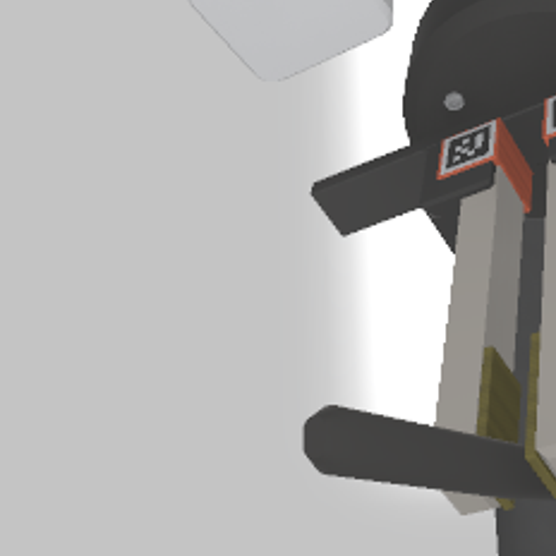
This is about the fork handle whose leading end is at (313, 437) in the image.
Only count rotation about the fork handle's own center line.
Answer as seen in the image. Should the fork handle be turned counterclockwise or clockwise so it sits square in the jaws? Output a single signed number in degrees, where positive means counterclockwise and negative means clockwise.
9.3
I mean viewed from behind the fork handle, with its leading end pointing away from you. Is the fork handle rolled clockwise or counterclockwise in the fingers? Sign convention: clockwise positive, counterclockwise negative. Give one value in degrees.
-9.3
